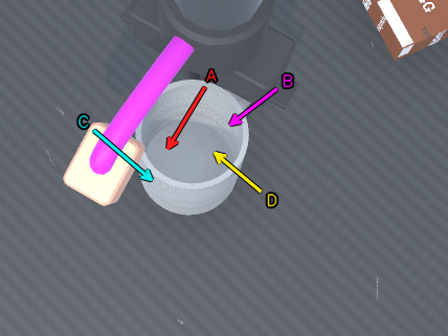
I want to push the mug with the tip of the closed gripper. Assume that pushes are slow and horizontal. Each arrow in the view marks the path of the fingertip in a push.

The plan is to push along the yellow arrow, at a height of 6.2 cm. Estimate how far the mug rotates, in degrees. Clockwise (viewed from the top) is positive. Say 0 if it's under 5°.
0
